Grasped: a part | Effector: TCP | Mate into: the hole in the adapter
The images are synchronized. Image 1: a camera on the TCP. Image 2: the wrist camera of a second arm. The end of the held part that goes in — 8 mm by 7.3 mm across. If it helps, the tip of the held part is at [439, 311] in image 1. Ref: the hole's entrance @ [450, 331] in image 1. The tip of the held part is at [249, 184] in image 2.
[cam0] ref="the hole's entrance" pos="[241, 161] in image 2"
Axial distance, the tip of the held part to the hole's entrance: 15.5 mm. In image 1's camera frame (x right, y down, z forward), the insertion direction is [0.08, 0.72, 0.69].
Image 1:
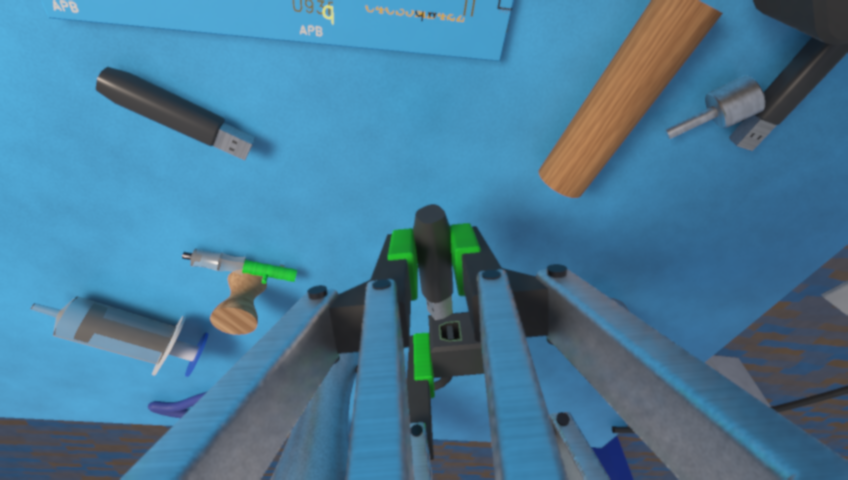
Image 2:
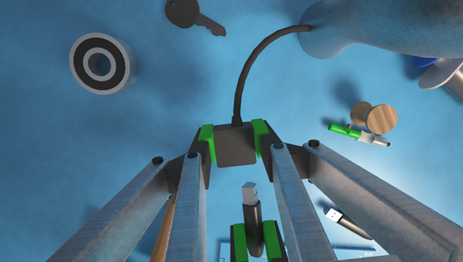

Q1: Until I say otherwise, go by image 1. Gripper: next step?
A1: Roll the part 30 degrees clockwise, as seen from its tail end. Move the part 3.6 mm right and 0.8 mm away from the camera. Then slide it straight in.
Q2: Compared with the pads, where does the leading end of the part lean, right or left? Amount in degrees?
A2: 0 degrees
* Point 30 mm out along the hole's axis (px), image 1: [446, 284]
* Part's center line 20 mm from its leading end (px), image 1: [436, 277]
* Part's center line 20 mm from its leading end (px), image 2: [252, 213]
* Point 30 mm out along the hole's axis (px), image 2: [245, 205]
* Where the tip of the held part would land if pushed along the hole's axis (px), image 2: [247, 161]
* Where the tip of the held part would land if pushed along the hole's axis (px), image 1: [441, 333]
